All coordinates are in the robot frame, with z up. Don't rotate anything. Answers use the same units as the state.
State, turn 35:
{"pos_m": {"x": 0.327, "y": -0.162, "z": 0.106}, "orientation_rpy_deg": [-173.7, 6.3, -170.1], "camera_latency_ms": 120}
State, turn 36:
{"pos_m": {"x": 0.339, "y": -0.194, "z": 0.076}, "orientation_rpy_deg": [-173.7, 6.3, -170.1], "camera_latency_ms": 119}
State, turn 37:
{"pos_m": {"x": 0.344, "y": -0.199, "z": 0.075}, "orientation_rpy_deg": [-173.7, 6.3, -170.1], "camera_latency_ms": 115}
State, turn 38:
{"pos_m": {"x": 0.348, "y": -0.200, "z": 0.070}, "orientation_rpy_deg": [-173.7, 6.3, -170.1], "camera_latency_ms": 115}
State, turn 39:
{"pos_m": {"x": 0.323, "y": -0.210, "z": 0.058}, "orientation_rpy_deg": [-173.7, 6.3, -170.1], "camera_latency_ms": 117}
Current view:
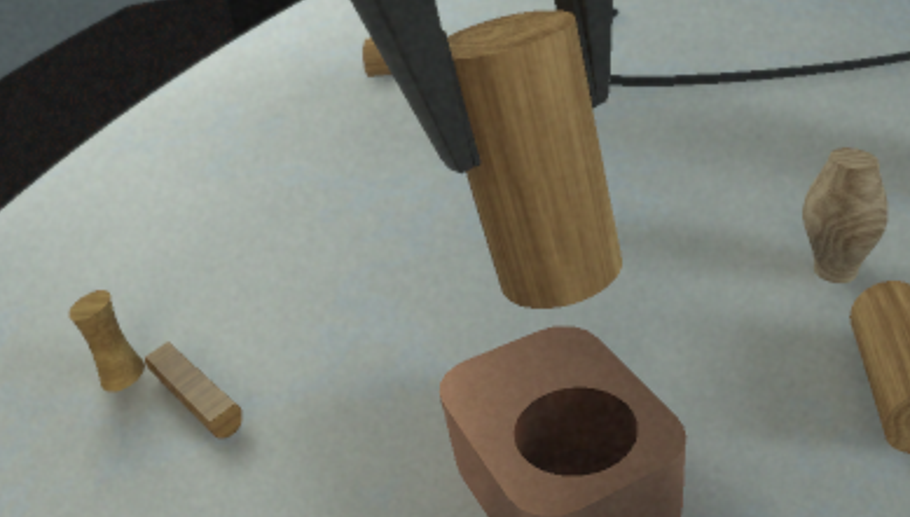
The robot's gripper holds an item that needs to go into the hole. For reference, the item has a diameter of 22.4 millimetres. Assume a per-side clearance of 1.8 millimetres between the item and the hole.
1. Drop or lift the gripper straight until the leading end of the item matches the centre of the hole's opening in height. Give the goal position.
{"x": 0.323, "y": -0.210, "z": 0.020}

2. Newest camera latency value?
117 ms
